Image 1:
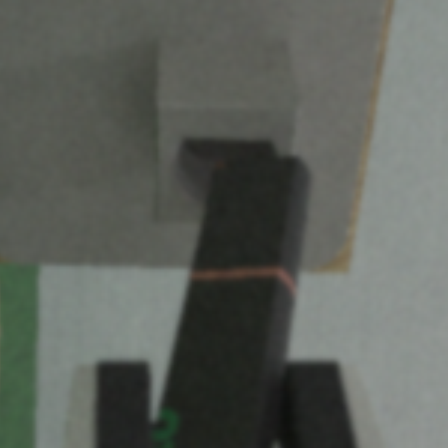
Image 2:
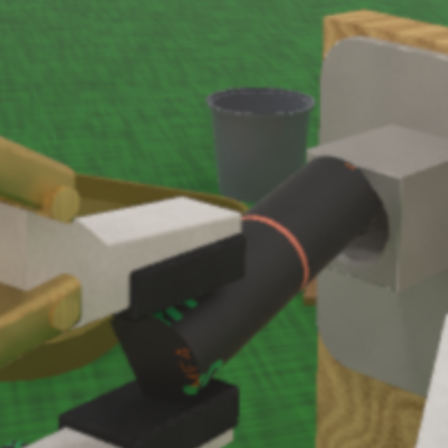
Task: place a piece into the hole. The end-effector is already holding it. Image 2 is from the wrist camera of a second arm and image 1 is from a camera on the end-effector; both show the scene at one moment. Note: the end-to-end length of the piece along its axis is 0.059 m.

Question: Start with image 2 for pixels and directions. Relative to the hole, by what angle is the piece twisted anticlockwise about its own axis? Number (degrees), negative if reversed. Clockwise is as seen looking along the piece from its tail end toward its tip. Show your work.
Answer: Across its tip, its midline runs from [322, 156] to [350, 233]
Matched to the hole, that would run from [333, 156] to [340, 233]
So it's rolled about 17° anticlockwise
Final answer: 17
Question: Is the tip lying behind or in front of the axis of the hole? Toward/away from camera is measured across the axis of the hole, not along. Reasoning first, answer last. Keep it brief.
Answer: Image 2: tip at [336, 195], hole at [351, 221]
Image 1: tip at [262, 179], hole at [224, 167]
Let g be the gap along the axis, d the offset away from image 2's camera, and s the offset downward in image 2
s ≈ -5.8 mm
In image 2 it looks 0.8 mm out along the axis: 0.7 g + 0.72 d + 0.01 s = 0.8
In image 1 it looks 2.5 mm out along the axis: 0.51 g - 0.79 d + 0.34 s = 2.5
Solving: g = 4.2 mm, d = -2.9 mm
Final answer: in front
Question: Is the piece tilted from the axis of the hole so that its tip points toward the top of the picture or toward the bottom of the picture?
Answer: up
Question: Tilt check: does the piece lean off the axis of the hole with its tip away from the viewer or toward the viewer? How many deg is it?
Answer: 6° away
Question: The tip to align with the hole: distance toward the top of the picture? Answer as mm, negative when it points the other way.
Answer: -5.8
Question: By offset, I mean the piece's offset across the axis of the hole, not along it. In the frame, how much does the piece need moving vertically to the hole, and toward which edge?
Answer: 5.8 mm, toward the bottom edge
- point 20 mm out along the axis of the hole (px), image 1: [227, 231]
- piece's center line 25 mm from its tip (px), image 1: [242, 286]
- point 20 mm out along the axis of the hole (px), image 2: [281, 248]
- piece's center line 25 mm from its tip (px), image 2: [268, 255]
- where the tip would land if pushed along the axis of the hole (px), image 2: [350, 190]
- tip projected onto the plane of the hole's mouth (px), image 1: [260, 167]
